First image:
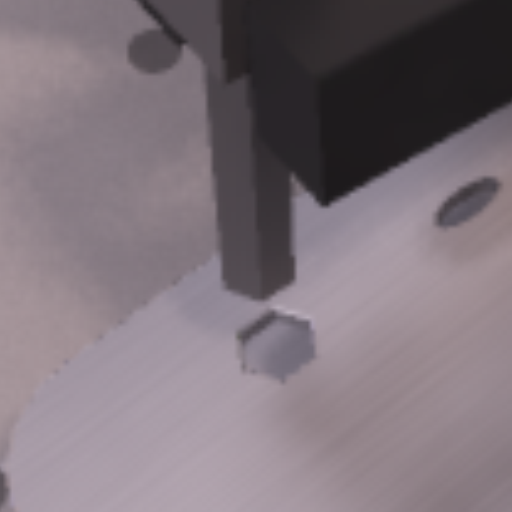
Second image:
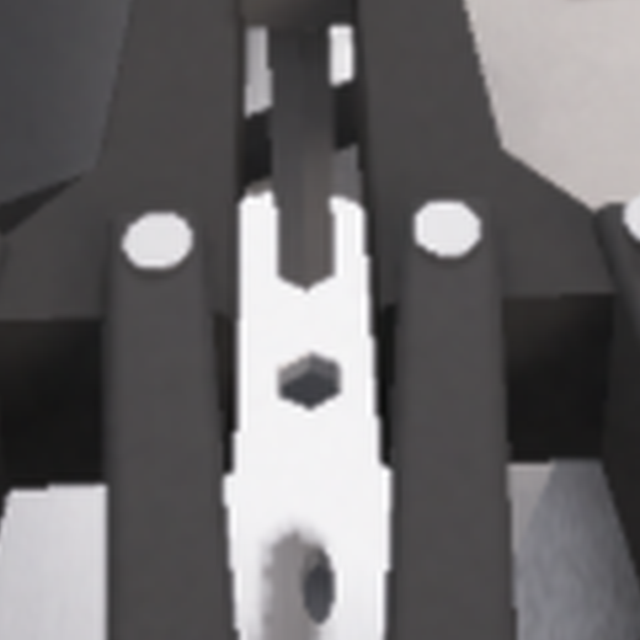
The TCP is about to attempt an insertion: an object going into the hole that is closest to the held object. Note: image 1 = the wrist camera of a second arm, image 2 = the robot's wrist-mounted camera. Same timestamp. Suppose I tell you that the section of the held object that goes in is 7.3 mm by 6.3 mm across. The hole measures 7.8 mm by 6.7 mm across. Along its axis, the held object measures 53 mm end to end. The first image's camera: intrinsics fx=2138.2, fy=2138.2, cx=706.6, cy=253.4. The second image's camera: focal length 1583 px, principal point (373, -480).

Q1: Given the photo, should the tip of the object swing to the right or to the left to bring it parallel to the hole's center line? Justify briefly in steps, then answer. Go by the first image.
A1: Tip at (257, 269)
30 mm back along its center line: (245, 70)
If it were straight, that would be at (205, 94)
The difference has a component of 45.0 px to the right
At about 13.06 px/mm, that's 45.0 / 13.06 = 3.4 mm
Its top leans asin(3.4 / 30) = 7° that way, so its tip points to the left
Answer: right
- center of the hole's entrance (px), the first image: (277, 343)
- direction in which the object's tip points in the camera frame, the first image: [-0.14, 0.52, 0.84]
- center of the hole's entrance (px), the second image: (309, 379)
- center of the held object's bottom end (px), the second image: (305, 265)
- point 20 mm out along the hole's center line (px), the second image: (306, 232)
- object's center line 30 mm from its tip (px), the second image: (299, 51)
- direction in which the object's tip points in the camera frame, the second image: [0.00, 0.90, 0.43]
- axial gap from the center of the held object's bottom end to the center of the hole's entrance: 15.8 mm
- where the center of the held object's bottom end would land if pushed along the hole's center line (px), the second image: (308, 380)
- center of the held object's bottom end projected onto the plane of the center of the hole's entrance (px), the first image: (279, 343)
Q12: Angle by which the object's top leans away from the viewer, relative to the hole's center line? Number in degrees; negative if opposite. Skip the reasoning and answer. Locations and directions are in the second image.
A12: -7
